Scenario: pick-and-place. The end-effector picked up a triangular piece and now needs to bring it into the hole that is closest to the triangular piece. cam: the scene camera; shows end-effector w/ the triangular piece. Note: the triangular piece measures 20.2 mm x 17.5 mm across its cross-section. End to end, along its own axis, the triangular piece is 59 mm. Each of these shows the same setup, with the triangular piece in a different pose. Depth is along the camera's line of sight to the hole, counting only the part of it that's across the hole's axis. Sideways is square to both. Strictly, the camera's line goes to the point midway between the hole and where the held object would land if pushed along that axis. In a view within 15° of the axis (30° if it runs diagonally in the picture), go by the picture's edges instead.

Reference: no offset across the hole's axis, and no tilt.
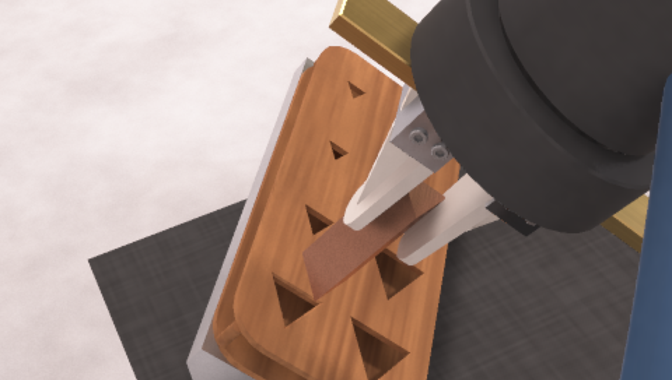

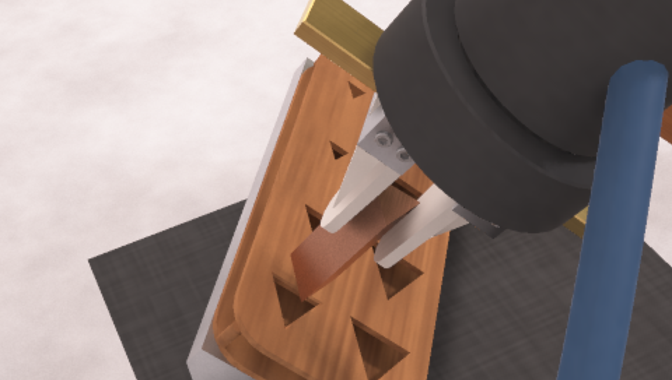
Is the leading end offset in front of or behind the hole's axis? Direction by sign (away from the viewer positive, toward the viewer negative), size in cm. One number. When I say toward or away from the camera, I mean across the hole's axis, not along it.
+0.61

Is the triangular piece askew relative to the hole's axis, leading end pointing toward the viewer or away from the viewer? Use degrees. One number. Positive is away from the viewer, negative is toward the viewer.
+5

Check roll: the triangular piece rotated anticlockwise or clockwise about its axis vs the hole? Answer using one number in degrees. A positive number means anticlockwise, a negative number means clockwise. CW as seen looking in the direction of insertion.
0
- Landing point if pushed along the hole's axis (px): x=297, y=288
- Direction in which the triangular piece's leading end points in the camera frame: [-0.51, 0.46, 0.73]
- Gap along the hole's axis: 0.79 cm

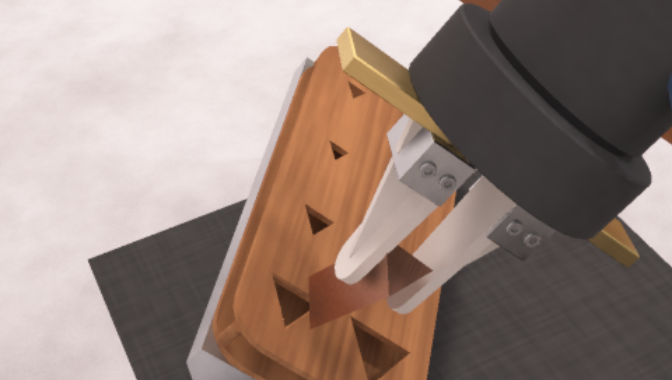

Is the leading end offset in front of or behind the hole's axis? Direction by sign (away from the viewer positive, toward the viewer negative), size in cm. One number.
+0.39

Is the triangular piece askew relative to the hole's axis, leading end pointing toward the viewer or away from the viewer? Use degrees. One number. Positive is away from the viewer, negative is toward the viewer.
+18

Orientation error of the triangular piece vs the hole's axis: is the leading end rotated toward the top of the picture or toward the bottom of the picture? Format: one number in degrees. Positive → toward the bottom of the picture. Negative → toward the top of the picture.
-7

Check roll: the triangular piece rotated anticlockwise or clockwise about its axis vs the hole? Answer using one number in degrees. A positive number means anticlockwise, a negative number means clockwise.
-4
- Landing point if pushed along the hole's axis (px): x=312, y=312
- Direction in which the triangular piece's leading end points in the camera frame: [-0.46, 0.24, 0.85]
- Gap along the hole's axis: 0.71 cm
